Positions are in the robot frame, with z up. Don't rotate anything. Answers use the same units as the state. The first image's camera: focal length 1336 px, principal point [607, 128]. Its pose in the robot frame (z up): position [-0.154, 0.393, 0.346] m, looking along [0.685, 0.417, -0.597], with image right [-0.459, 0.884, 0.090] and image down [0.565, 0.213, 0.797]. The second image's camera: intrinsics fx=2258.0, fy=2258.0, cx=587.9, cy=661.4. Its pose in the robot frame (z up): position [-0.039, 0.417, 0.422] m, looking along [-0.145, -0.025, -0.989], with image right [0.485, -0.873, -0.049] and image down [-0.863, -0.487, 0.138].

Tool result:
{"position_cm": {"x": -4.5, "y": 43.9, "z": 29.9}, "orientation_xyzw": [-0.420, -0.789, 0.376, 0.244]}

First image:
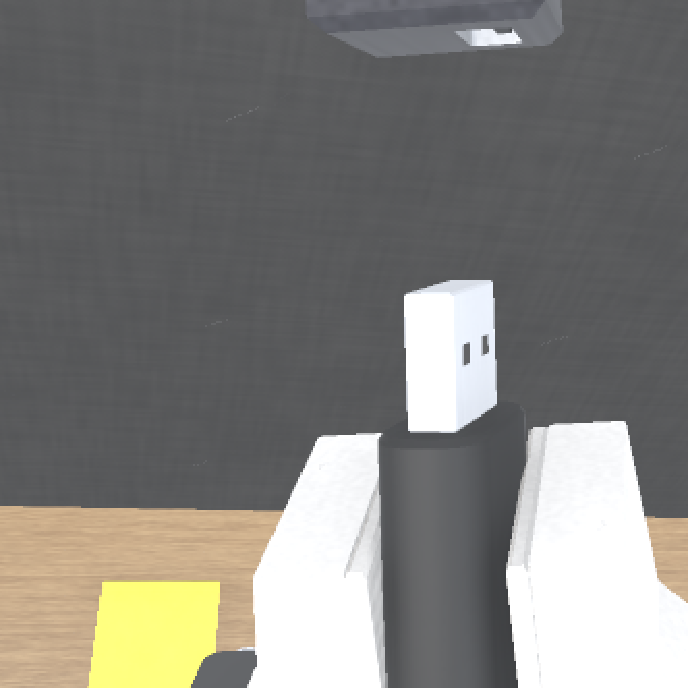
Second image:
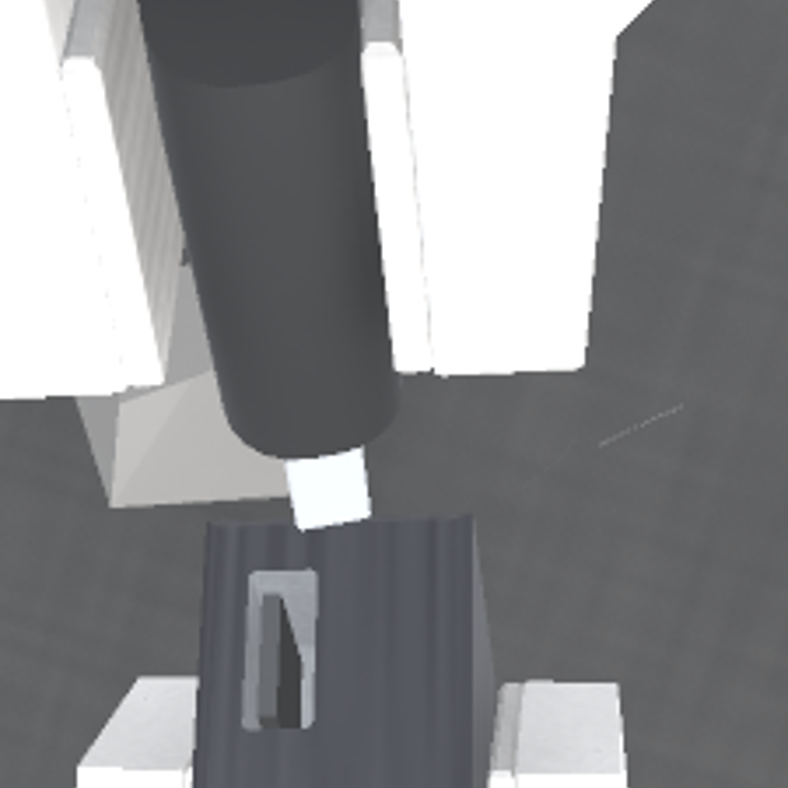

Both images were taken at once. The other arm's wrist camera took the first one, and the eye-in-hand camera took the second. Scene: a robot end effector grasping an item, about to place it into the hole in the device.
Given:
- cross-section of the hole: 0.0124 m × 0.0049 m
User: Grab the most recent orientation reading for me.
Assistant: [-0.420, -0.789, 0.376, 0.244]

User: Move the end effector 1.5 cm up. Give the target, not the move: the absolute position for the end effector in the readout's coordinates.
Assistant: {"x": -4.5, "y": 43.9, "z": 31.4}
